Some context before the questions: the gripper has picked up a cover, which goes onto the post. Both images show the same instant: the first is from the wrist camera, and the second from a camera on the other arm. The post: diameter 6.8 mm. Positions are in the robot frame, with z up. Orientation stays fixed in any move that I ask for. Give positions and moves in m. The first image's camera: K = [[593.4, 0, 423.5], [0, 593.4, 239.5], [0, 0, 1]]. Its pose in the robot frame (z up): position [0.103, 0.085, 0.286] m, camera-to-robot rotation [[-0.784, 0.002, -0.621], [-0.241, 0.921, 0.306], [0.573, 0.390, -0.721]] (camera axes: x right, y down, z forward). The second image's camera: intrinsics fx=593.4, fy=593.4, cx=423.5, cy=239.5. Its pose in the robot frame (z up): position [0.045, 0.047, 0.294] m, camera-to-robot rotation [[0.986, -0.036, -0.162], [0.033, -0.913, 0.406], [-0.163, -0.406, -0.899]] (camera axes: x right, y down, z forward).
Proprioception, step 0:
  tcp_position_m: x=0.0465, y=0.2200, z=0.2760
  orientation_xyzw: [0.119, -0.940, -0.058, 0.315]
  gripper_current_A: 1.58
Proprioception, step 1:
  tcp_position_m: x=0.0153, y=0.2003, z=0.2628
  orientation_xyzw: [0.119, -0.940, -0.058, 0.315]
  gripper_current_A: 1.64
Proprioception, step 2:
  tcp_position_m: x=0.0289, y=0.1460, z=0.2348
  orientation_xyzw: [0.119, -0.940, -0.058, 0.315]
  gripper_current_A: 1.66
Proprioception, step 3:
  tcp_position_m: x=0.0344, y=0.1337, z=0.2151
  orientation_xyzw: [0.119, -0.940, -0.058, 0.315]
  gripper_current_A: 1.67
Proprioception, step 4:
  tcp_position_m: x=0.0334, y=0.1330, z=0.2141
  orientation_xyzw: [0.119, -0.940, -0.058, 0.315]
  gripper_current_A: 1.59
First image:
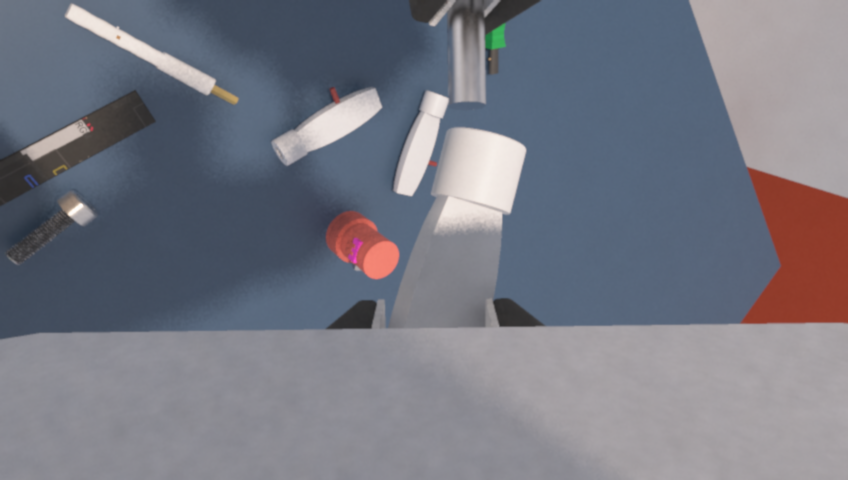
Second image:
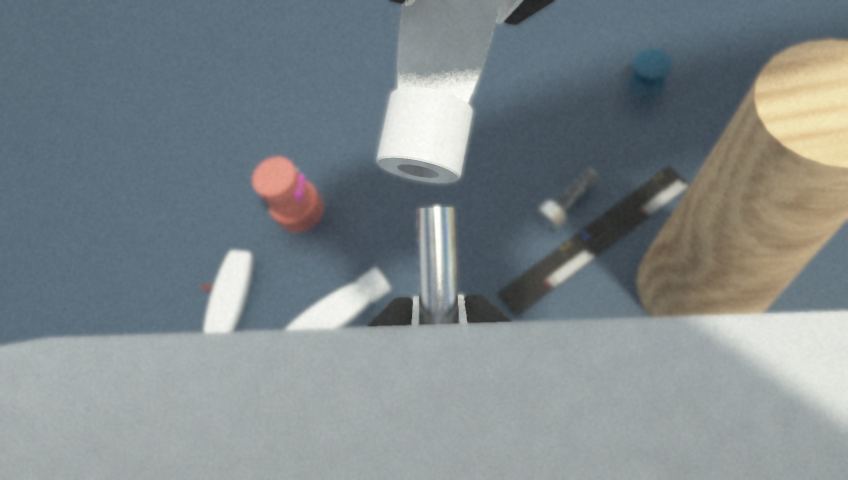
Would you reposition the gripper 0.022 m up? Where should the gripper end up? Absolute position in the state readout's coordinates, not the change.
x=0.0334, y=0.1330, z=0.2361

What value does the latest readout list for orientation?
[0.119, -0.940, -0.058, 0.315]

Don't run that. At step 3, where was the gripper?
x=0.0344, y=0.1337, z=0.2151
